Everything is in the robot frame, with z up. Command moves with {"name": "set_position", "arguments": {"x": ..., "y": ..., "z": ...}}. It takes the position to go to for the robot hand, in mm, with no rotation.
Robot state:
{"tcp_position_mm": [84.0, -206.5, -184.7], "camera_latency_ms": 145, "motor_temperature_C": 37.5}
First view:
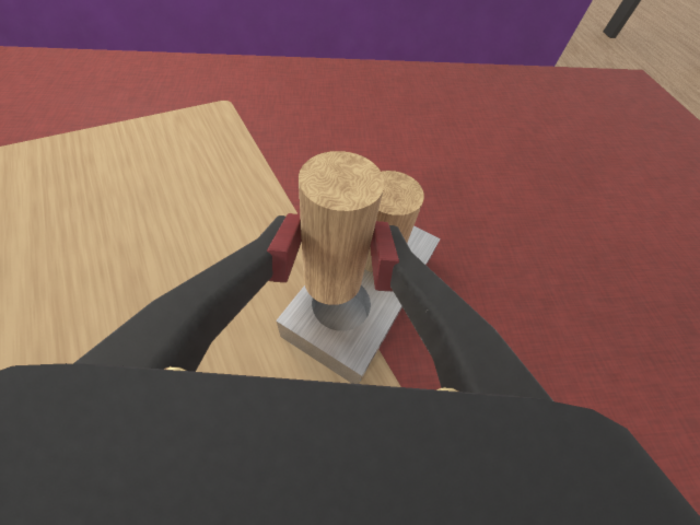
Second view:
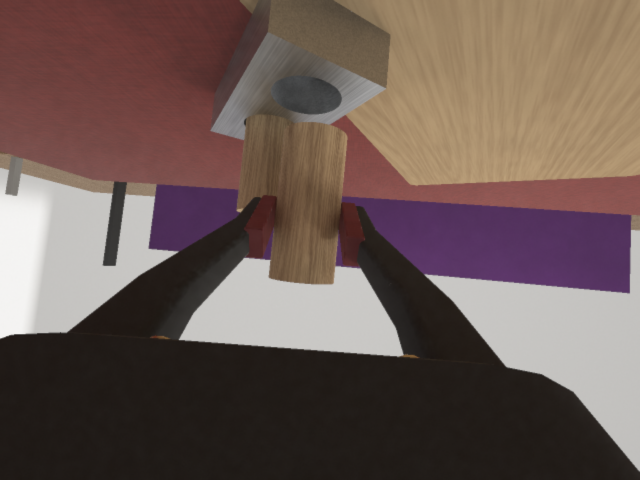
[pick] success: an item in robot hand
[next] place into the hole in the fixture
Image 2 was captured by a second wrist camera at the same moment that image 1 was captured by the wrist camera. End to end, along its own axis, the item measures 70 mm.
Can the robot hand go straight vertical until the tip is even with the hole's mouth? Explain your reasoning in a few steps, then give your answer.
Now at [84.0, -206.5, -184.7]
Move by [0.0, 0.0, -15.5]
x: 84.0 + 0.0 = 84.0
y: -206.5 + 0.0 = -206.5
z: -184.7 - 15.5 = -200.2
So: {"name": "set_position", "arguments": {"x": 84.0, "y": -206.5, "z": -200.2}}
